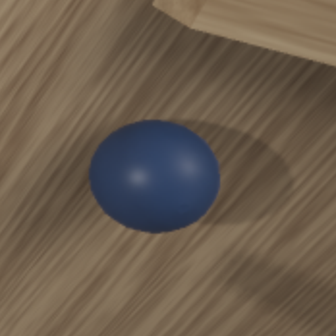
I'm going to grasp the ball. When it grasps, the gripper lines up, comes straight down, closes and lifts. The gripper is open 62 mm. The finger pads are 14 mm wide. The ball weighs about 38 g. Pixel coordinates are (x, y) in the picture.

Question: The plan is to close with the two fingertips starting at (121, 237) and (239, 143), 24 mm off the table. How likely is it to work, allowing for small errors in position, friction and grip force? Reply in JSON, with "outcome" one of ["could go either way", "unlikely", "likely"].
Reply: {"outcome": "could go either way"}
